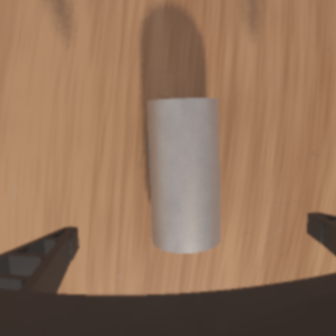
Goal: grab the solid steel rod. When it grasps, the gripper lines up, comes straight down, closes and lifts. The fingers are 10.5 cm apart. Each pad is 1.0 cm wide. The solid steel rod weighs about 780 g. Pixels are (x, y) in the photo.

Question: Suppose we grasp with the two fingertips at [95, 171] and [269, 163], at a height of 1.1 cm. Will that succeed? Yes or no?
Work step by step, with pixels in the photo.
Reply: Way in: clear.
The fingers overlap it by 2.8 cm from their tips.
Width at the pads: 3.9 cm
Once gripped, the pads press on it head-on.
Weight: about 780 g
Center of mass: [185, 172], 0.1 cm horizontally from the middle of where it's gripped
The pads can hold that.
Answer: Yes
